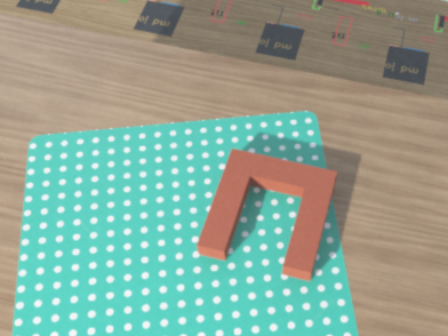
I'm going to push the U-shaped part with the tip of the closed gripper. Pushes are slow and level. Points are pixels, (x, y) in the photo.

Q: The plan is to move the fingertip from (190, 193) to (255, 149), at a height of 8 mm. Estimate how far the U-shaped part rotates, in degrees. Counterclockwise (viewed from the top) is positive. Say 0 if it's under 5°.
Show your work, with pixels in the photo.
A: In the photo, it goes mostly right.
The center of mass is at (271, 204).
The push's line passes above the center of mass.
Pushing right, above the center of mass, turns it clockwise.
Answer: -16
